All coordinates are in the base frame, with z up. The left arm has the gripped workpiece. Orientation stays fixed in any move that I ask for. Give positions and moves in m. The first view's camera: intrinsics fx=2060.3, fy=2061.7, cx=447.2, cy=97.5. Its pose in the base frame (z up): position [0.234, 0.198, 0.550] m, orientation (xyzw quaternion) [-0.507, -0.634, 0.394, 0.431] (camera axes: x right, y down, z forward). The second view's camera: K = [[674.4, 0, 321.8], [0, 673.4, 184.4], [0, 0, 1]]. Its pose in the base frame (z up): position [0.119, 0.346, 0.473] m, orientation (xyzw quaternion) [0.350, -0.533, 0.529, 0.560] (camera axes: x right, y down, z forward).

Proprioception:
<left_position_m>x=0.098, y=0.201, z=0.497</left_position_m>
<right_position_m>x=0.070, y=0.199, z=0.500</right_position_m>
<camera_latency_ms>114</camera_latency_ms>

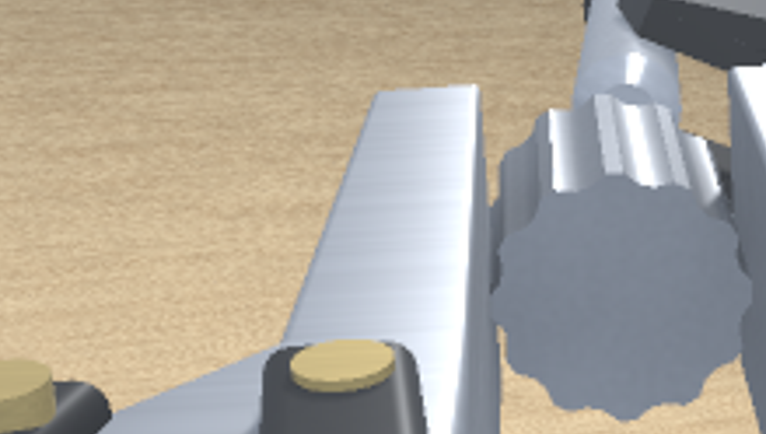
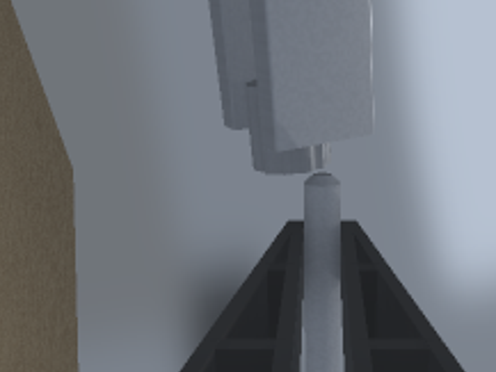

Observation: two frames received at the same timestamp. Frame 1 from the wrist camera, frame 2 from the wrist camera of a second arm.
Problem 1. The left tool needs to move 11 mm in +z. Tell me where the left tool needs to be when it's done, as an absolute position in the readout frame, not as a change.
x=0.098, y=0.201, z=0.508
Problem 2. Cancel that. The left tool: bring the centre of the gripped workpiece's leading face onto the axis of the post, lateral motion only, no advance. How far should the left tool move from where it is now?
x=-0.001, y=0.000, z=0.007
